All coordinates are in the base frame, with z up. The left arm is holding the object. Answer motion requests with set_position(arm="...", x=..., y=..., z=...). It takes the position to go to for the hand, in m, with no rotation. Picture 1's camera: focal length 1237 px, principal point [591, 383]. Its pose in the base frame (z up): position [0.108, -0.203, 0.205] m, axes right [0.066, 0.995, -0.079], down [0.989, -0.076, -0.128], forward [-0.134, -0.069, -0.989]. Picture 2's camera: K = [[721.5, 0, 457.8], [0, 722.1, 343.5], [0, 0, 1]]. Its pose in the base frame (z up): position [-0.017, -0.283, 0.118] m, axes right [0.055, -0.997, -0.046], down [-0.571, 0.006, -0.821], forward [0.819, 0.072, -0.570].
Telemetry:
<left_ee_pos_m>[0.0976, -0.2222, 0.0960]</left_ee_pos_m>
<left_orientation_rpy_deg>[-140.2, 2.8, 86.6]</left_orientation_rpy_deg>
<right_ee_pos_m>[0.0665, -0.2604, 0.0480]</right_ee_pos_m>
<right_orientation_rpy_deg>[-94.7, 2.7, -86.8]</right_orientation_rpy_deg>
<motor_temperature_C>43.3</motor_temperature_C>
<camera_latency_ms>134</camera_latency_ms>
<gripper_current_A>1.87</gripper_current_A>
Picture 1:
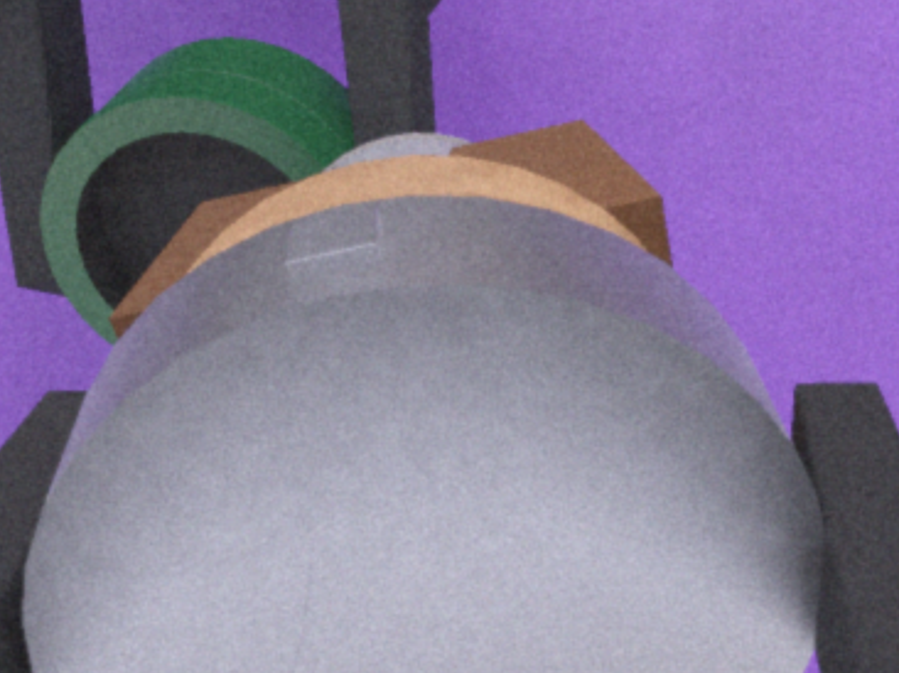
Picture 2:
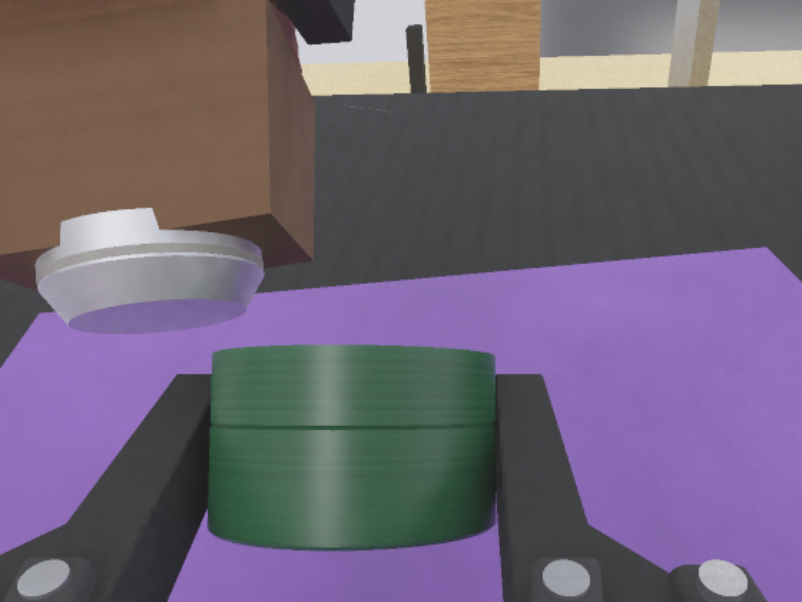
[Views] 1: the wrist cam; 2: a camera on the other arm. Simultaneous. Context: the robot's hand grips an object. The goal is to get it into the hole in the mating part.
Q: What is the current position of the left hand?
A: [0.0976, -0.2222, 0.0960]
